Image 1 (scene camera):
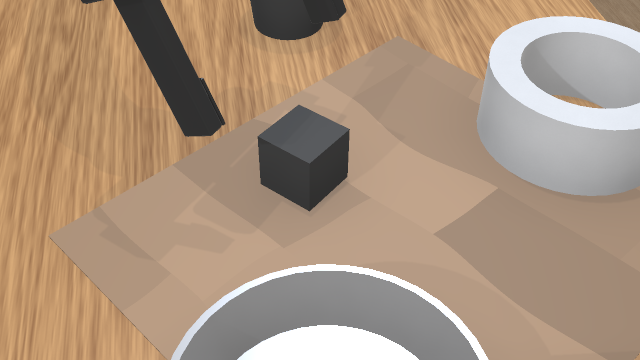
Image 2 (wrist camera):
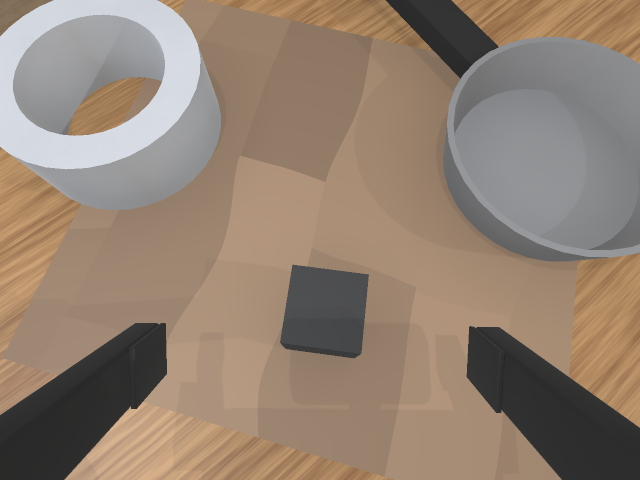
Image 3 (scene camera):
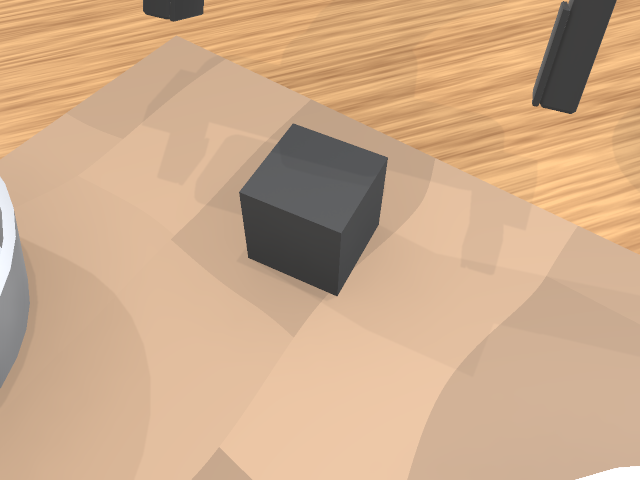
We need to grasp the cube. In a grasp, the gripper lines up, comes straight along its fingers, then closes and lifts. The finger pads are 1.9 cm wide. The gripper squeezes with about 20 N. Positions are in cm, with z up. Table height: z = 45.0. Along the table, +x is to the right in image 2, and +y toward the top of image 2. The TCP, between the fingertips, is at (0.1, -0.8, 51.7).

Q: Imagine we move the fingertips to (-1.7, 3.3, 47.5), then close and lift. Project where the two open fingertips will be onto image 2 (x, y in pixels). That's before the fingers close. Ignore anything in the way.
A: (168, 268) and (388, 271)

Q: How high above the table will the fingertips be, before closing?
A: 2.5 cm

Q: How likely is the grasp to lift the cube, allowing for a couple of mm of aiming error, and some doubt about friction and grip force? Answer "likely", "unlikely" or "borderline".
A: likely

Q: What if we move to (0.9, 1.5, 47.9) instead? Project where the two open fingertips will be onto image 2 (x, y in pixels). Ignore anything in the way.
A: (218, 304) and (449, 306)

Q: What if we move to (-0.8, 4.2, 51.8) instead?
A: (157, 218) and (429, 222)

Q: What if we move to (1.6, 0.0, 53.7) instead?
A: (195, 320) and (532, 323)
